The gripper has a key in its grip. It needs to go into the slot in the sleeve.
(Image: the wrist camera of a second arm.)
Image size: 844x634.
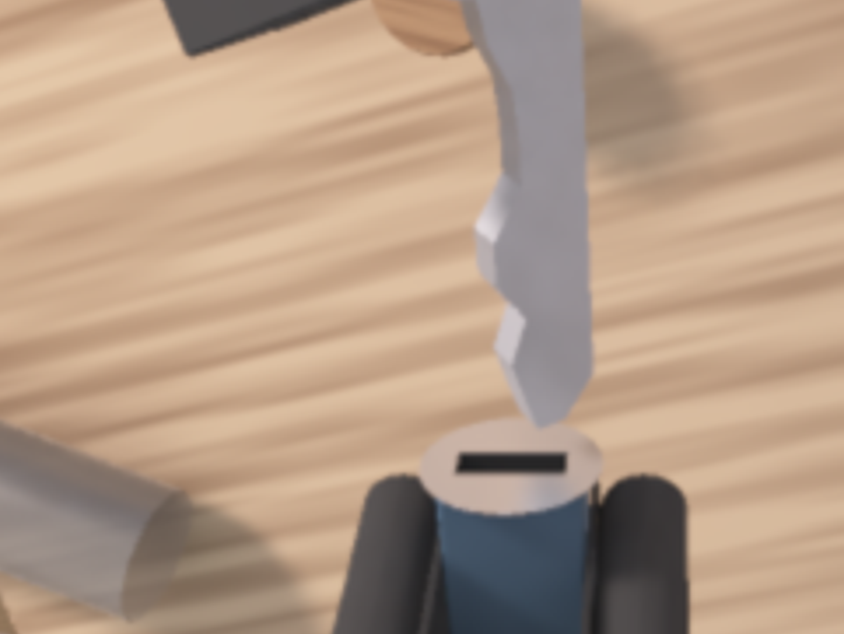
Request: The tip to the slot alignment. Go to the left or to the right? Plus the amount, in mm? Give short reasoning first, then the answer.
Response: Tip at [543, 416], slot at [511, 464]
Gap along the axis ≈ 3.1 mm
Pushed straight in, it lands at [545, 452]
Its miss has a component of 34.0 px to the right
Scale that way ≈ 13.81 px/mm
Offset = 34.0 / 13.81 = 2.5 mm
=> Left, 2.5 mm
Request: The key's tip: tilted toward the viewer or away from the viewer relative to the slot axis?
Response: Away
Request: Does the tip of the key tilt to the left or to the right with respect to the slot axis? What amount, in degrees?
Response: 0°
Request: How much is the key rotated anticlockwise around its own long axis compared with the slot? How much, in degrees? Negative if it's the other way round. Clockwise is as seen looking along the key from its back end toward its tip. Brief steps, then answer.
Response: Across its tip, its midline runs from [529, 421] to [556, 410]
Matched to the slot, that would run from [527, 415] to [558, 416]
So it's rolled about 34° anticlockwise
=> 34
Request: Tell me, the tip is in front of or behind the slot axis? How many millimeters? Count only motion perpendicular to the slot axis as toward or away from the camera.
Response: Behind, 1.4 mm
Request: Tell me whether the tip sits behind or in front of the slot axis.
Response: Behind
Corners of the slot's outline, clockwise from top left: [458, 453], [568, 453], [566, 475], [453, 475]
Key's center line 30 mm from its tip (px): [517, 5]
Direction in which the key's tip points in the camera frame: [-0.01, 0.73, 0.68]
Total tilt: 7°
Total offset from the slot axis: 2.8 mm
